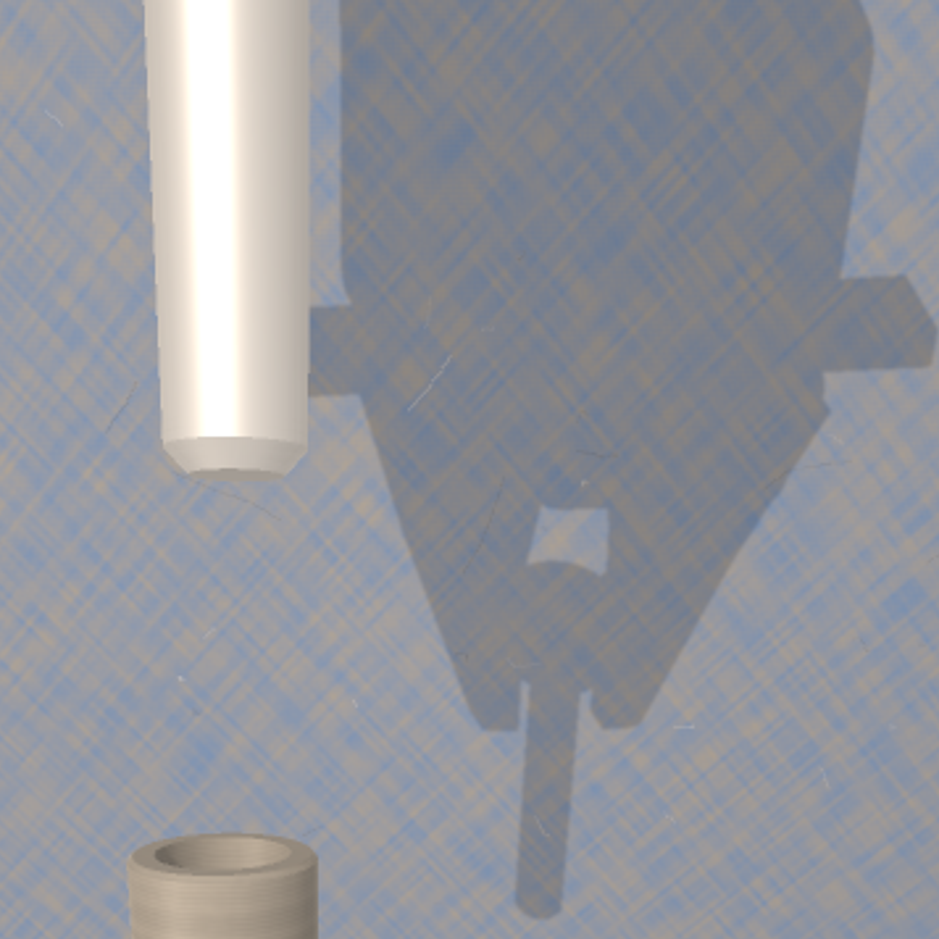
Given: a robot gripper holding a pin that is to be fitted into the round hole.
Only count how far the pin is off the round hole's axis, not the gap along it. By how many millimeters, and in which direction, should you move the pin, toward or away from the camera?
1.3 mm toward the camera
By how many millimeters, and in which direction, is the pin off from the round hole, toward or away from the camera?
1.3 mm away from the camera
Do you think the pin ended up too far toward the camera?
No
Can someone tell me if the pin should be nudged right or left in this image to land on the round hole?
It should be nudged left.
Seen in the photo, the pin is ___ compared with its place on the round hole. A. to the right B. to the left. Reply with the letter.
A
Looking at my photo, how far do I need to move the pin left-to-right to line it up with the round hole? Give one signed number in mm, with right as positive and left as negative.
-1.7 mm
